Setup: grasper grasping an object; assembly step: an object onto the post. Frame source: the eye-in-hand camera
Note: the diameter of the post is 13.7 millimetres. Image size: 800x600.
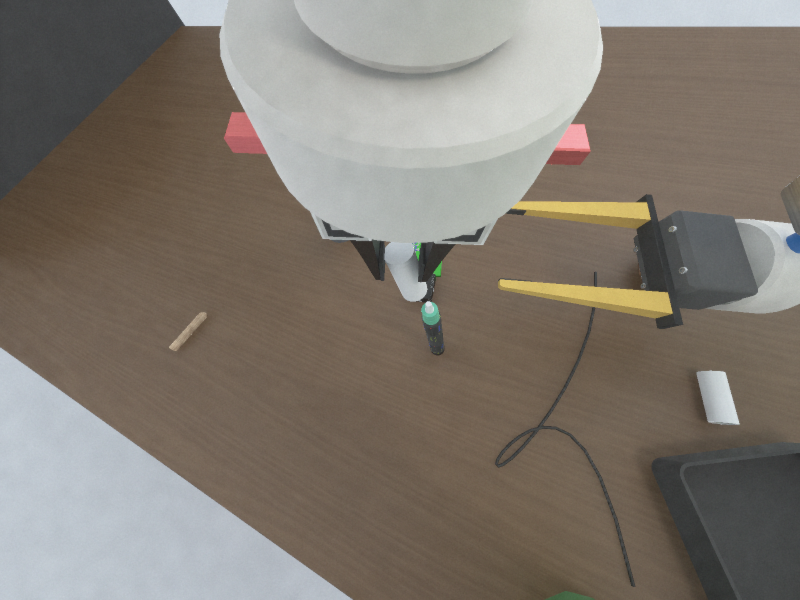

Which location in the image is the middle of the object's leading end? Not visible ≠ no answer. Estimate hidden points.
(414, 290)
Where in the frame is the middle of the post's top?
(428, 303)
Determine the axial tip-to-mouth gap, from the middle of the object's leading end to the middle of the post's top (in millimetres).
7.3 mm
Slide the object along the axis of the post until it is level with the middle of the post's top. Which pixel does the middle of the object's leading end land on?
(415, 294)
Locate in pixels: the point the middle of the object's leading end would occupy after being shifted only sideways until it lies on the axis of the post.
(427, 299)
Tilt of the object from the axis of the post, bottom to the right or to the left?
right
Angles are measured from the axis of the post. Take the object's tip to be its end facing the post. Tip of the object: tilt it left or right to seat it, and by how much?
Left by 4°
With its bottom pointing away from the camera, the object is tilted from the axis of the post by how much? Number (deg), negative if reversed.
-6
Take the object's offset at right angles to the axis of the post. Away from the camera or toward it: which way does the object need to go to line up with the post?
toward
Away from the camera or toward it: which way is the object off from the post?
away
